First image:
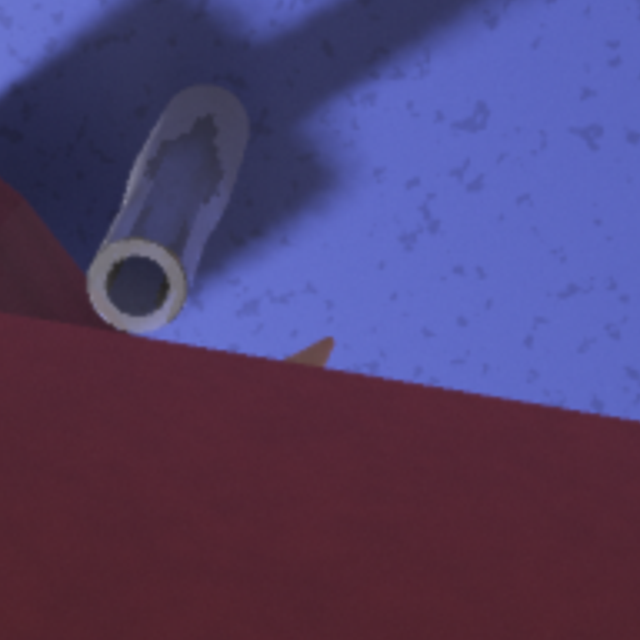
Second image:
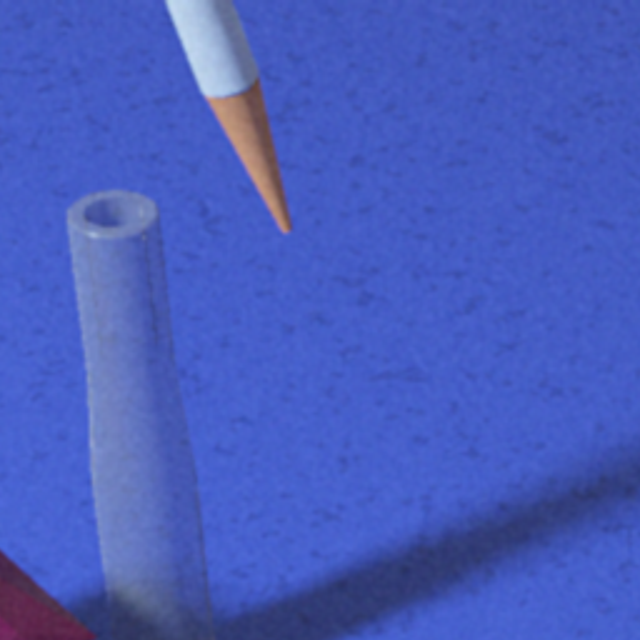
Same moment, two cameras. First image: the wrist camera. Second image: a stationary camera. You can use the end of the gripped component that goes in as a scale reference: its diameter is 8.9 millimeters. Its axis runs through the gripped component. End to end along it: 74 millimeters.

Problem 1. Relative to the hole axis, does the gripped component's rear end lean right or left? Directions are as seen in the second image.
Left

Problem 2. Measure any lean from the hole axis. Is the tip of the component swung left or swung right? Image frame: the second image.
It's swung right.

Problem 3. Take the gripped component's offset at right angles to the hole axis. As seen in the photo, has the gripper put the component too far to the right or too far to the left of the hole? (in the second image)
It has put it too far to the right.

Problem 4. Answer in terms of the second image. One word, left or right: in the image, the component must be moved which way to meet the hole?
left

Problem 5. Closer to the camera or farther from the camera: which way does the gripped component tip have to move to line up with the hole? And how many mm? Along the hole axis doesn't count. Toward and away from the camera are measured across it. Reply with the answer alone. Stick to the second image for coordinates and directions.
9.1 mm farther

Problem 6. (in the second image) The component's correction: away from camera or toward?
Away from the camera.

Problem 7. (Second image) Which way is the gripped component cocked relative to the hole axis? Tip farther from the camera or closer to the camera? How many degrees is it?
3 degrees closer

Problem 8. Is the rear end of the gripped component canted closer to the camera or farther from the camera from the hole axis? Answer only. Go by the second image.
Farther
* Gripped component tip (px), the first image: [329, 342]
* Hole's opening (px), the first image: [137, 286]
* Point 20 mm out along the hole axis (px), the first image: [115, 336]
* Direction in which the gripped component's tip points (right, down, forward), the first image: [0.34, -0.17, 0.92]
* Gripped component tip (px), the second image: [287, 229]
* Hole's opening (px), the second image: [113, 212]
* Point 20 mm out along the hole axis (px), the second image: [99, 100]
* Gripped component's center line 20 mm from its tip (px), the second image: [245, 120]
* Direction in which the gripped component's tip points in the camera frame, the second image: [0.22, 0.70, 0.68]
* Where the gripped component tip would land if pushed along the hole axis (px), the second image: [287, 231]
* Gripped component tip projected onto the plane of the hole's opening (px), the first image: [329, 341]

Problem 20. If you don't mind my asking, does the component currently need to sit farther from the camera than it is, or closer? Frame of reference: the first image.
closer

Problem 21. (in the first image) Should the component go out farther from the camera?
No

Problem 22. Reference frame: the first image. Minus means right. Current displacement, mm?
-29.2 mm
